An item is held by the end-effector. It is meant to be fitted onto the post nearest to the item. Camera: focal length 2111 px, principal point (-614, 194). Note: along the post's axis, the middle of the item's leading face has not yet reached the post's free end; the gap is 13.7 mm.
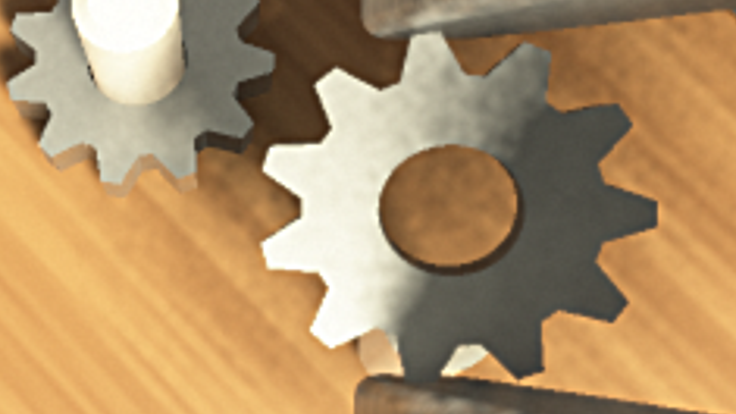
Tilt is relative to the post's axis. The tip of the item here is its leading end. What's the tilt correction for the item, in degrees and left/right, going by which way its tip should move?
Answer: 4° left
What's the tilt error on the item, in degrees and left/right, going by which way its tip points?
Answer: 4° right
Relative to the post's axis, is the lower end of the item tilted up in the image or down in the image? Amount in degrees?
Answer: up, 9 degrees
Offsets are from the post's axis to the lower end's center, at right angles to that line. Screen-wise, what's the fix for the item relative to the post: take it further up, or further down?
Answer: Take it further down on the screen.
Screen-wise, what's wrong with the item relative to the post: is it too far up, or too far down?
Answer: It's too far up on the screen.
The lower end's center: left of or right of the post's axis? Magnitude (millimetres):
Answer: left, 0.4 mm
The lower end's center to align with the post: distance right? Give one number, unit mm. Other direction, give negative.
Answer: 0.4
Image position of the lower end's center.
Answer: (447, 203)
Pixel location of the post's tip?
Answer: (442, 317)
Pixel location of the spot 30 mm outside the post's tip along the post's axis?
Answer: (488, 279)
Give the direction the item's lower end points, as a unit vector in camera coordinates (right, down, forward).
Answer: [0.43, -0.04, 0.90]
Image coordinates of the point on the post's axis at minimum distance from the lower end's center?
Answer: (461, 302)
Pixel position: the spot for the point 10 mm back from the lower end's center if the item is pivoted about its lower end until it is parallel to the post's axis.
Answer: (461, 184)
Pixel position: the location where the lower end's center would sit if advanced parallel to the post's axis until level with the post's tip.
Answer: (429, 226)
